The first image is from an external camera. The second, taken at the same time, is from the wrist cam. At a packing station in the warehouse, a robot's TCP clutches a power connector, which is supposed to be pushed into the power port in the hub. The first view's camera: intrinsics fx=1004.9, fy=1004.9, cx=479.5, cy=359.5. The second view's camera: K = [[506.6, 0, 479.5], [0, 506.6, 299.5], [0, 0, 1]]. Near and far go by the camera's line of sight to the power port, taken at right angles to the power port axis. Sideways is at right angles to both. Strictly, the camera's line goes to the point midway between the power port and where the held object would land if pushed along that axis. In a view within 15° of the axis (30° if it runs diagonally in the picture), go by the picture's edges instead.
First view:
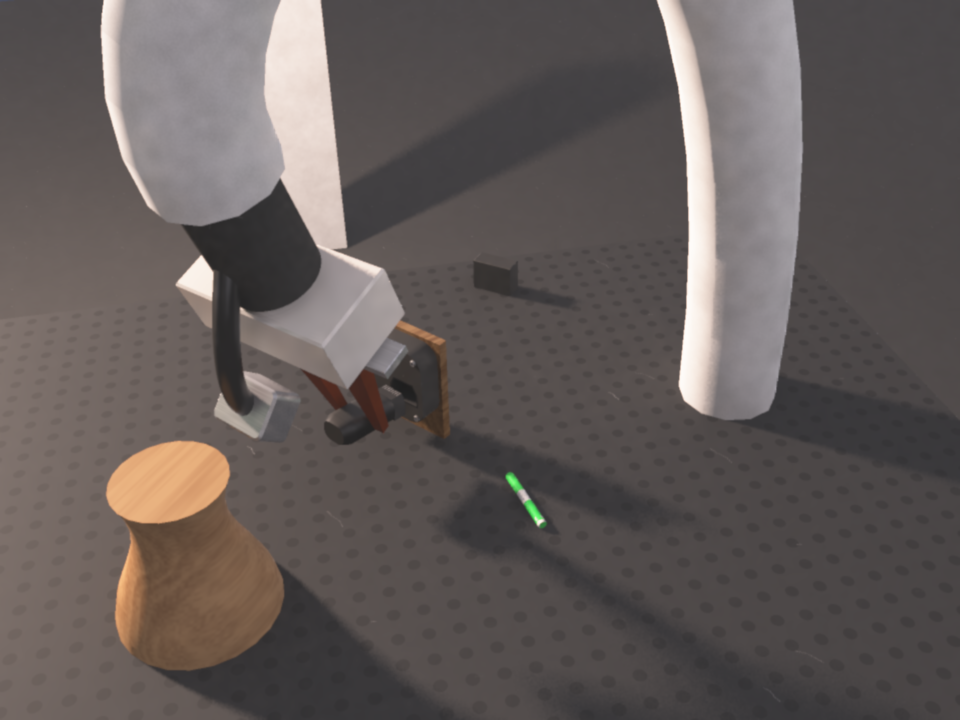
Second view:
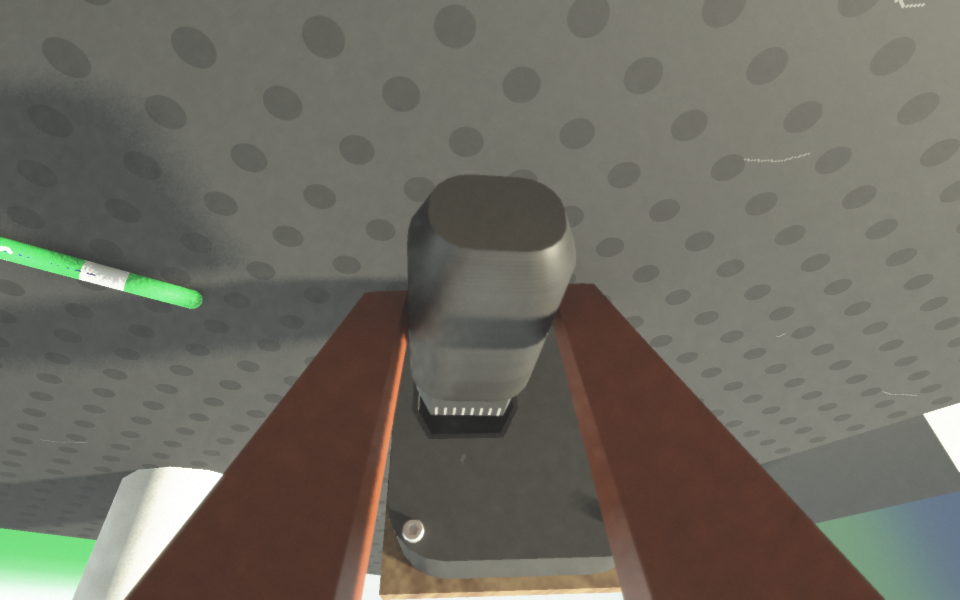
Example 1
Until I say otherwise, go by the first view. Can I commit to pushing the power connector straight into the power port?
Not yet. Tilt the power connector's back end 6 degrees toward the bottom of the picture, pivoting on its tip. Then slide it straight in.
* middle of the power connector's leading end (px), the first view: (394, 398)
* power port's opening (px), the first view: (403, 391)
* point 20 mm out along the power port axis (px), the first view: (383, 406)
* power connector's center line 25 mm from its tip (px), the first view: (365, 414)
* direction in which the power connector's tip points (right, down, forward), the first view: [0.67, -0.39, 0.63]
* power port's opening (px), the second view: (465, 402)
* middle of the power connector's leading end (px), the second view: (466, 382)
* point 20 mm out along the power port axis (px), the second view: (466, 355)
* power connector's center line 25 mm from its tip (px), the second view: (477, 320)
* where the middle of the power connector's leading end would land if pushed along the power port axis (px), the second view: (466, 402)
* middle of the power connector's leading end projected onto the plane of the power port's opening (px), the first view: (403, 391)
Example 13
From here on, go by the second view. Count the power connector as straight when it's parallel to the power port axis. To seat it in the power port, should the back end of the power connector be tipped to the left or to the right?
left
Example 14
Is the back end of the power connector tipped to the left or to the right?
right
